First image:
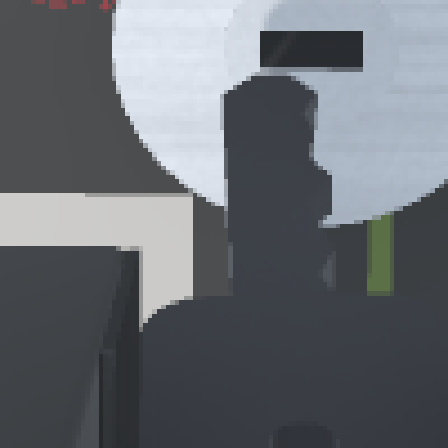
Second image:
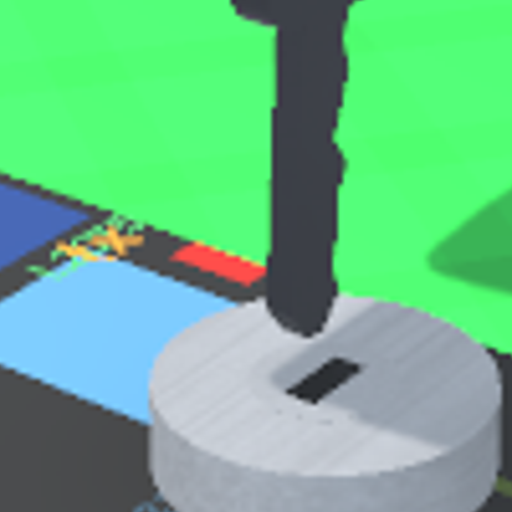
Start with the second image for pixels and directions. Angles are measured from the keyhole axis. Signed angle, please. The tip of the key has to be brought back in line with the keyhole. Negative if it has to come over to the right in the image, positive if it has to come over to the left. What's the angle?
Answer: -2°

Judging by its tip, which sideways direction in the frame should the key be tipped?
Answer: Right

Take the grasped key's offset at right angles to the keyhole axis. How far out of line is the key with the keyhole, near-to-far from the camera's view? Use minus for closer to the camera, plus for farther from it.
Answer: -2.3 mm

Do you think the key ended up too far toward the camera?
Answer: Yes

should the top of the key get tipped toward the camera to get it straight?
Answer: yes

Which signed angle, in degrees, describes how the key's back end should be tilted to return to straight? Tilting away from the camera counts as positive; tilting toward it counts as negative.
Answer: -3°

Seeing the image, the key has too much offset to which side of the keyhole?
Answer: The left

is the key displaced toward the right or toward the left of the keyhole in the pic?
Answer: toward the left
